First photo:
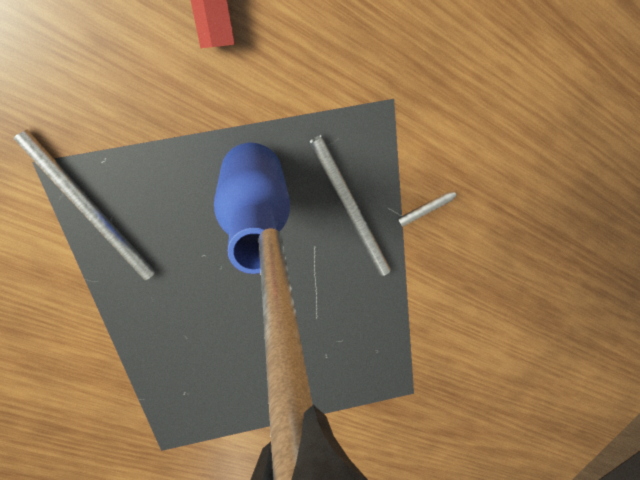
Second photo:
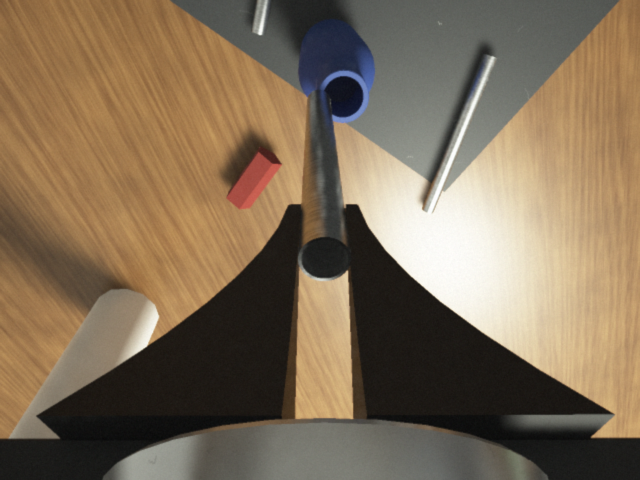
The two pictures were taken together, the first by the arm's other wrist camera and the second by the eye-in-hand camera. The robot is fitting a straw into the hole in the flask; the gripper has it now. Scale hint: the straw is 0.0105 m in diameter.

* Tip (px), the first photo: [270, 239]
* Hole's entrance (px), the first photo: [253, 251]
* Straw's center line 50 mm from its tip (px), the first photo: [277, 299]
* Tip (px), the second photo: [318, 101]
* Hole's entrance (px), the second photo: [343, 97]
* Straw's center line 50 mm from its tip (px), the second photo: [320, 137]
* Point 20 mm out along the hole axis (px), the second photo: [346, 108]
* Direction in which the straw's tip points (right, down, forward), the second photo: [-0.01, -0.52, 0.86]
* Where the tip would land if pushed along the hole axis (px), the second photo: [318, 98]
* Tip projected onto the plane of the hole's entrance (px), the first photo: [269, 234]

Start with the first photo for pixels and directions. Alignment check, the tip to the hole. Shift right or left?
Left
